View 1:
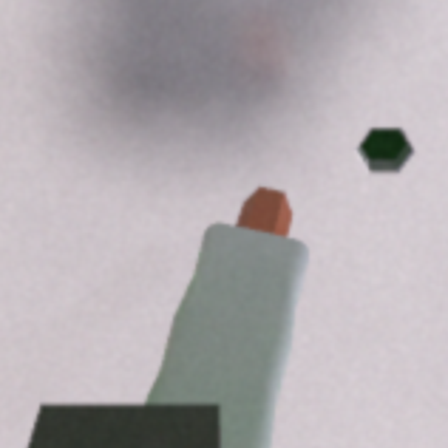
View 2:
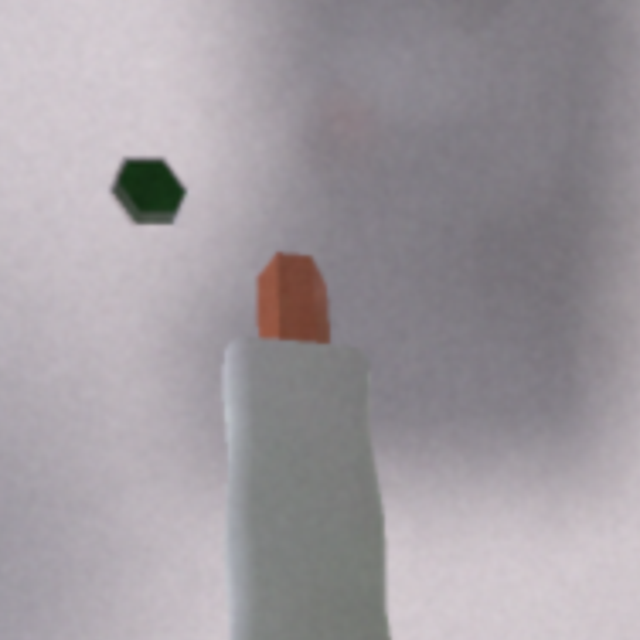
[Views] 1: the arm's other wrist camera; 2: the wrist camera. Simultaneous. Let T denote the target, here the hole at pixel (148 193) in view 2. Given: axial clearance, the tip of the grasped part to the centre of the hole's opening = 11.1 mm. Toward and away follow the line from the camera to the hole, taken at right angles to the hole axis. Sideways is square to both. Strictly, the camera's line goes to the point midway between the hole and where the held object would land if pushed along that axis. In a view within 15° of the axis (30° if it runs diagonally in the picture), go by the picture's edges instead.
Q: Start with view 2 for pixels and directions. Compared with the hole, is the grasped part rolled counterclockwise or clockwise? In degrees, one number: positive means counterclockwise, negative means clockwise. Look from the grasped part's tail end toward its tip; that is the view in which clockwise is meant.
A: -10
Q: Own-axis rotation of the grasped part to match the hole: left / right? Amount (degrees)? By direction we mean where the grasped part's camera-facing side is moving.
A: 10° left
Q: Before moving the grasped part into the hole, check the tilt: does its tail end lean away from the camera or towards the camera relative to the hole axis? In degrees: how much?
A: 6° away
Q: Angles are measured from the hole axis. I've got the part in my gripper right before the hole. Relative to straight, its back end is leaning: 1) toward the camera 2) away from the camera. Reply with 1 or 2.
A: 2
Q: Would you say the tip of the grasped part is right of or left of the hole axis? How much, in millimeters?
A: 10 mm right
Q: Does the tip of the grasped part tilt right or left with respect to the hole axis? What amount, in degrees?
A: 10° left
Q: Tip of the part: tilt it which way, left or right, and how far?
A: 10° to the right
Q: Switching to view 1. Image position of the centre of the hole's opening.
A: (384, 151)
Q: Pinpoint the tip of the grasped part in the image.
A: (268, 208)
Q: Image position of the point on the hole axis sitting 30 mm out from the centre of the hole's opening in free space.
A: (411, 362)
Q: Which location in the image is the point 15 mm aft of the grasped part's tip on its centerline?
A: (245, 289)
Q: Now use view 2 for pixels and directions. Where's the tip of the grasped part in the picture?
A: (291, 279)
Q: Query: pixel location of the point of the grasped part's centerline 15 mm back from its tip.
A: (299, 433)
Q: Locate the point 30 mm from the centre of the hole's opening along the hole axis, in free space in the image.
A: (54, 414)
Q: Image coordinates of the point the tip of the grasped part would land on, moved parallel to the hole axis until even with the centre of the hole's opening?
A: (308, 208)
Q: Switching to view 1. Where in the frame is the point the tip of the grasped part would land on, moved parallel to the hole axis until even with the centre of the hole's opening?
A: (267, 140)
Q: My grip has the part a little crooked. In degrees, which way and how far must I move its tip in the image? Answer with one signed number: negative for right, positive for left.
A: 5°
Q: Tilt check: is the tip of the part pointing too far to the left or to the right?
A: right
